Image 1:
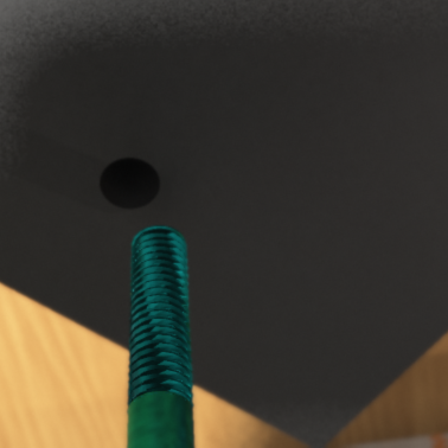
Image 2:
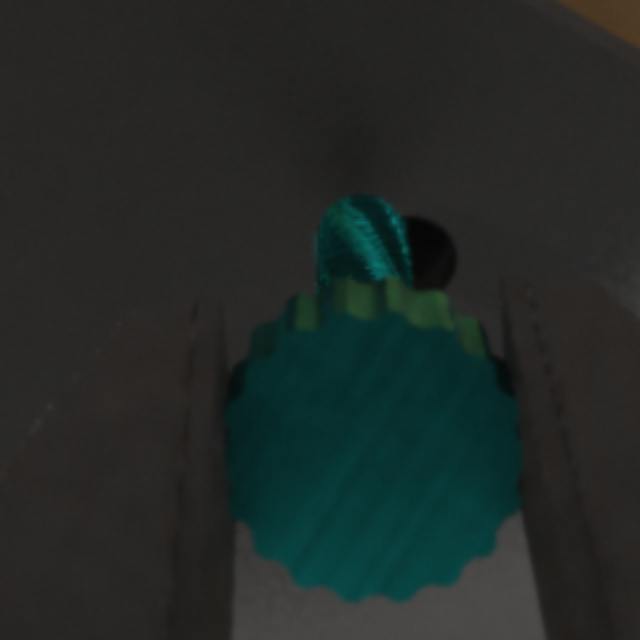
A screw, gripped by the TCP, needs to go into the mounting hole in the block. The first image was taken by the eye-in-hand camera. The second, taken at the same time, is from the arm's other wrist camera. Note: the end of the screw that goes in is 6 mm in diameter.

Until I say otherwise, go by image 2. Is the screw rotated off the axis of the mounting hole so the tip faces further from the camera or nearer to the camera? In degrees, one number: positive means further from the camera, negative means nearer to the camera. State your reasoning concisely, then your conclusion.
Tip at [361, 235]
30 mm back along its center line: [368, 384]
If it were straight, that would be at [379, 465]
The difference has a component of 78.7 px nearer to the camera
At about 17.13 px/mm, that's 78.7 / 17.13 = 4.6 mm
Its back end leans asin(4.6 / 30) = 9° that way, so its tip points further from the camera
=> 9
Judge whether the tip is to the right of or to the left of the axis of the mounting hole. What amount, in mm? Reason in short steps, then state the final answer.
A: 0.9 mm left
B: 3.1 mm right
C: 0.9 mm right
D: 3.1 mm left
Tip at [361, 235], mounting hole at [409, 260]
Gap along the axis ≈ 5.0 mm
Pushed straight in, it lands at [358, 205]
Its miss has a component of 44.5 px to the left
Scale that way ≈ 14.41 px/mm
Offset = 44.5 / 14.41 = 3.1 mm
=> D
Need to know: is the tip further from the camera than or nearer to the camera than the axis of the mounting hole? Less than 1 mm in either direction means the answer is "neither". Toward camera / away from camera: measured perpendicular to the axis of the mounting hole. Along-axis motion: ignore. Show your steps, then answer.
Image 2: tip at [361, 235], mounting hole at [409, 260]
Image 1: tip at [159, 243], mounting hole at [129, 183]
Let g be the gap along the axis, d the offset away from image 2's camera, and s the offset to the right in image 2
s ≈ -3.1 mm
In image 2 it looks -2.0 mm out along the axis: 0.42 g + 0.91 d + 0.02 s = -2.0
In image 1 it looks 6.2 mm out along the axis: 0.54 g - 0.84 d + 0.08 s = 6.2
Solving: g = 5.0 mm, d = -4.4 mm
=> nearer
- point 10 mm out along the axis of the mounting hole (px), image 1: [126, 237]
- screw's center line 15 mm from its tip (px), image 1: [160, 359]
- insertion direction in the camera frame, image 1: [-0.02, -0.44, 0.90]
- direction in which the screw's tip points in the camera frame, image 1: [-0.02, -0.57, 0.82]
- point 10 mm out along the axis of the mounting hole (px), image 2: [417, 323]
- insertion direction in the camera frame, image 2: [0.04, -0.32, 0.95]
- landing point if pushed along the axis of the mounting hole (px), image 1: [159, 216]
